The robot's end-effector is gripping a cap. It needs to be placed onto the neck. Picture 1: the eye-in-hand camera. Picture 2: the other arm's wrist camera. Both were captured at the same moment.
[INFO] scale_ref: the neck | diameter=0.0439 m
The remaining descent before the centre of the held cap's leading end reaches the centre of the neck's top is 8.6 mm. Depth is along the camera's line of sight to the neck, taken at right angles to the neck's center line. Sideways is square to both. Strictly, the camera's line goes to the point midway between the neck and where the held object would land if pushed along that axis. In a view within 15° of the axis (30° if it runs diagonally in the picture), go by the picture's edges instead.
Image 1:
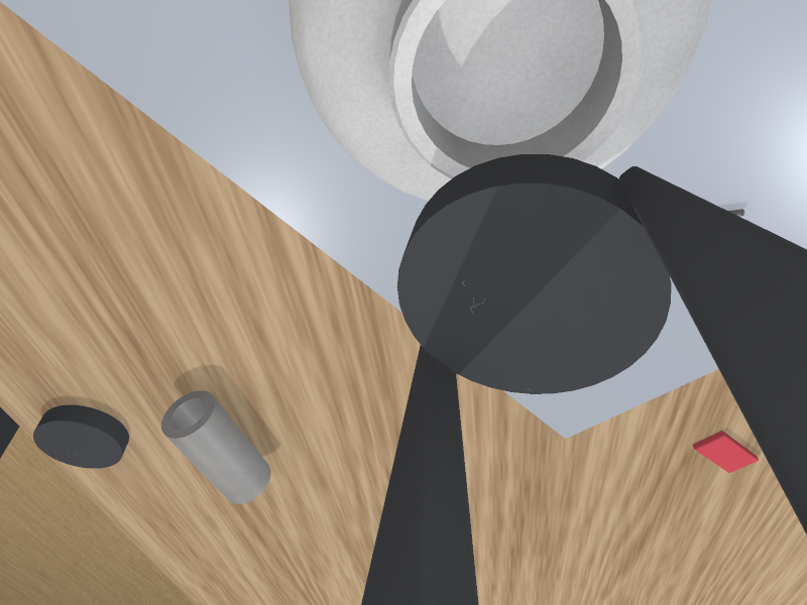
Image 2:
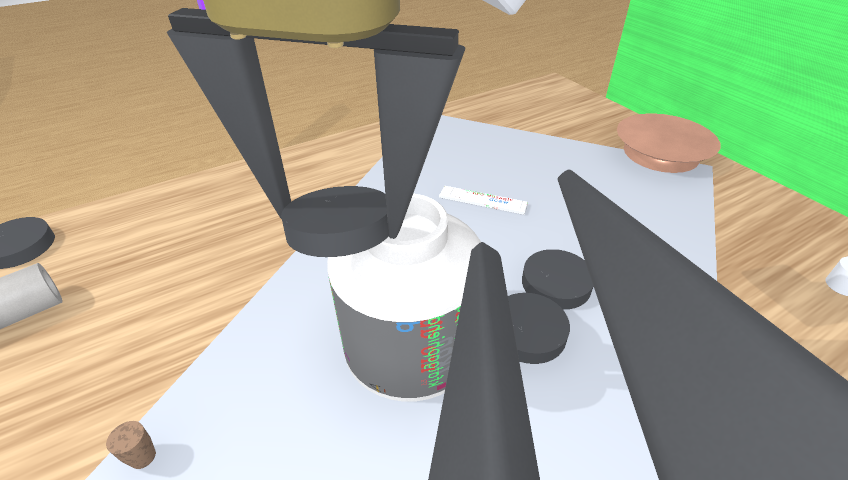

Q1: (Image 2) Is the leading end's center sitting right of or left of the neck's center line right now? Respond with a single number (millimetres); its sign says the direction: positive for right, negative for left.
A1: -32

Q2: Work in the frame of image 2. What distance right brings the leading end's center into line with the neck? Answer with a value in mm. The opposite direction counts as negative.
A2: +32

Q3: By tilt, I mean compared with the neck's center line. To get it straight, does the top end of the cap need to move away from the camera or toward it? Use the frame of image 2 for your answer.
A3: Toward

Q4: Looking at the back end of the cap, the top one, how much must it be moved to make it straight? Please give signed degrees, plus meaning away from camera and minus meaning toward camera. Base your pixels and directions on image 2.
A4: -12°

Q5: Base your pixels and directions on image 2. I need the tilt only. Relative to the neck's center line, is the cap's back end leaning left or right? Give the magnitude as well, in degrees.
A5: Left, 1°

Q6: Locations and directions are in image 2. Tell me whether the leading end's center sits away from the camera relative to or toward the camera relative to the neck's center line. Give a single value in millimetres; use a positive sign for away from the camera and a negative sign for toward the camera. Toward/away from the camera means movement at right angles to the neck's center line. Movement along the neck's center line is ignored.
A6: -15
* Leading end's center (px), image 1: [529, 268]
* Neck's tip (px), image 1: [515, 81]
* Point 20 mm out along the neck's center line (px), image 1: [534, 133]
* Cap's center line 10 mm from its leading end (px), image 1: [526, 298]
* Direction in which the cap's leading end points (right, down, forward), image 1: [0.21, -0.62, 0.75]
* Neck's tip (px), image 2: [405, 217]
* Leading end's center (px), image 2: [340, 229]
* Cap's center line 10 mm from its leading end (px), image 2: [337, 210]
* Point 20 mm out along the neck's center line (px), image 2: [403, 184]
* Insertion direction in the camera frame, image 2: [0.01, 0.75, 0.66]
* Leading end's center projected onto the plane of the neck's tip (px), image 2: [342, 243]
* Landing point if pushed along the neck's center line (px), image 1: [522, 243]
